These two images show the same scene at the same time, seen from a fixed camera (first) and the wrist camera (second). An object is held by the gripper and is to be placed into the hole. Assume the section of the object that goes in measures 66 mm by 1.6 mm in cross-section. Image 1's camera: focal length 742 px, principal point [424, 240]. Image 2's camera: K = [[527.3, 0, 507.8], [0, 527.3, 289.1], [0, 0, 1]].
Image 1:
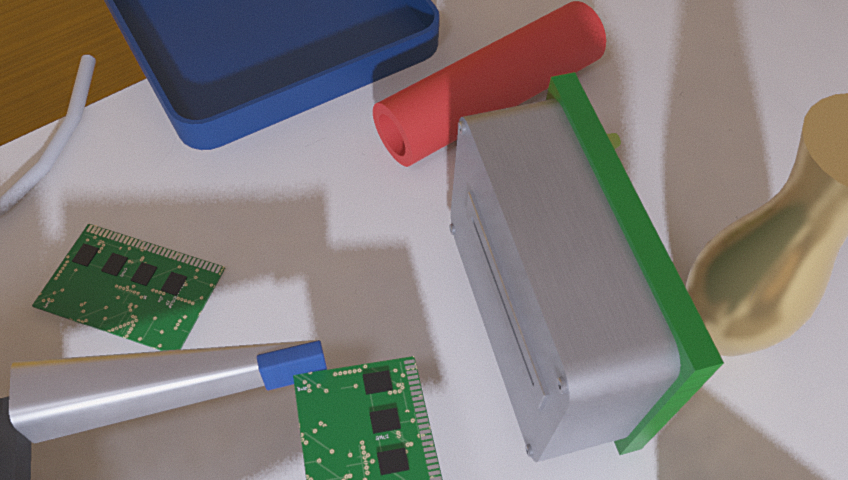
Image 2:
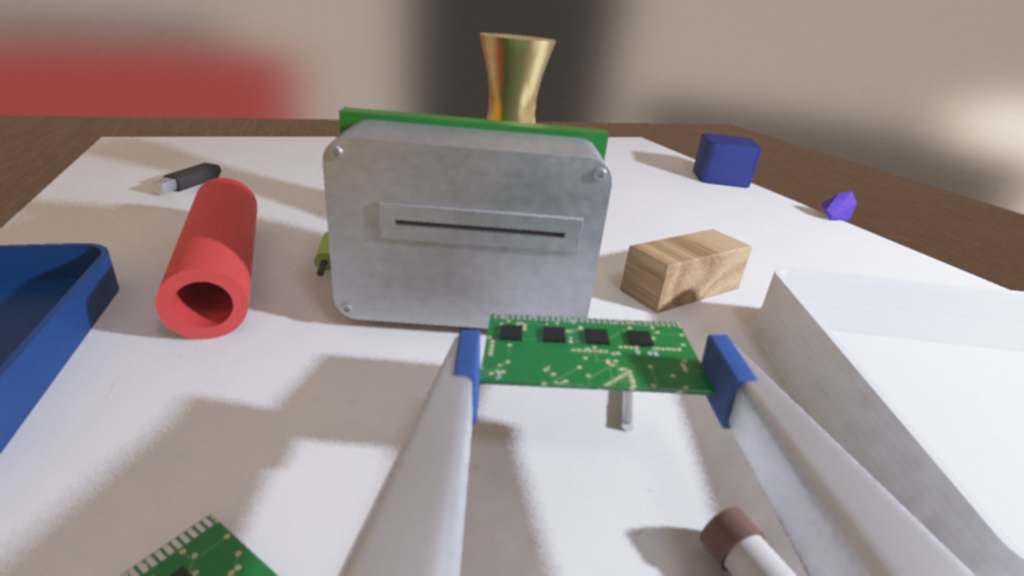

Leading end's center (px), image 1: [434, 445]
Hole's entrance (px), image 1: [500, 295]
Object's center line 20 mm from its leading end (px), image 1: [374, 456]
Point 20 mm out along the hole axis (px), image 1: [444, 309]
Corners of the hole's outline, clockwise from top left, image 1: [472, 216], [533, 382], [532, 385], [472, 220]
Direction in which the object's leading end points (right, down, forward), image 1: [0.97, -0.12, 0.19]
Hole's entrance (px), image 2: [480, 228]
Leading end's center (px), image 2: [583, 319]
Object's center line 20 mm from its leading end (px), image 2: [588, 347]
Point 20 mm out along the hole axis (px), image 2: [478, 249]
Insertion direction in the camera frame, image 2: [0.00, -0.47, 0.88]
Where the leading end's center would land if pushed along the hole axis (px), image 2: [573, 276]
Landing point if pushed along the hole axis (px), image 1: [531, 419]
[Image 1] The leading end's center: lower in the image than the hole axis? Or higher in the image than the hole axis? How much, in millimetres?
43 mm lower
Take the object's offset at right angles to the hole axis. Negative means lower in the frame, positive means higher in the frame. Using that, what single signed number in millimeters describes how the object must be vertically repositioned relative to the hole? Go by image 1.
+43 mm
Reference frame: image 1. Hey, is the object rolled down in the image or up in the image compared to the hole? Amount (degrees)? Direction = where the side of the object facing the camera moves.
3.5 degrees up
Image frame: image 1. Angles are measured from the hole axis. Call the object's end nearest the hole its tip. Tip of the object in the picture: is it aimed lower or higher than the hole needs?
lower
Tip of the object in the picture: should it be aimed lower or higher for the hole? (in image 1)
higher
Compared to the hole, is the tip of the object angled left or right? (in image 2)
Right.
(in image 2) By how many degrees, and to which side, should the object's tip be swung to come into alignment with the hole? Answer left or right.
2.6 degrees, left
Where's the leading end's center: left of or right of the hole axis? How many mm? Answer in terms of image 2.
35 mm right
